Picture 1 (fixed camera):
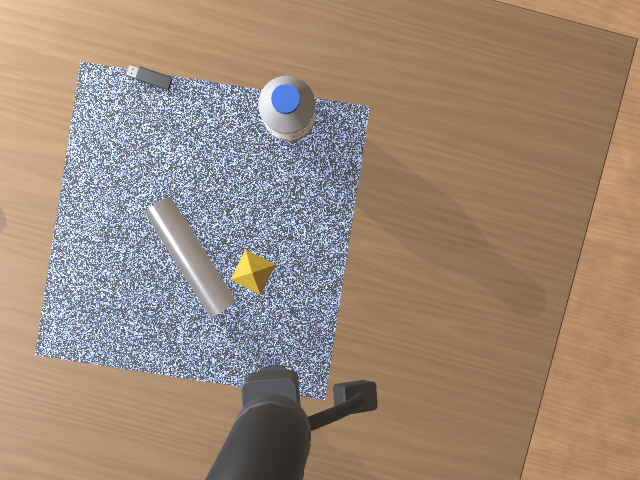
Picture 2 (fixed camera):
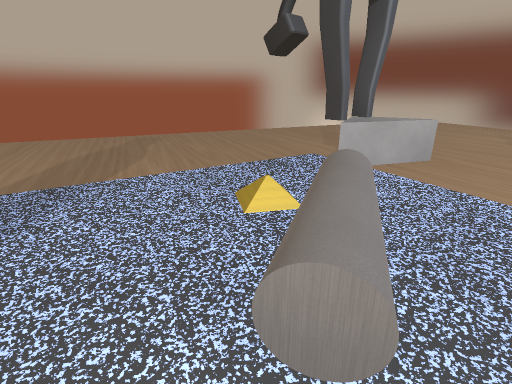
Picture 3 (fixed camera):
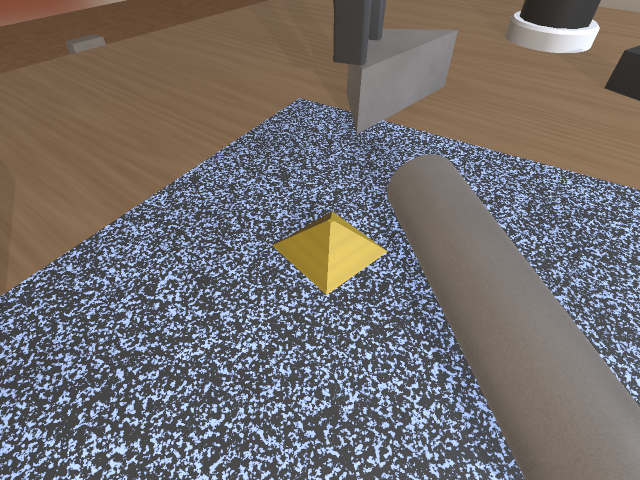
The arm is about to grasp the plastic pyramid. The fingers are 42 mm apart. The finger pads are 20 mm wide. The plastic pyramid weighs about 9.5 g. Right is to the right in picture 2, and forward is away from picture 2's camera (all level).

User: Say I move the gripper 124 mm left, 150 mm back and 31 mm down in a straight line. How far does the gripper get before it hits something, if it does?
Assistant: About 13 mm
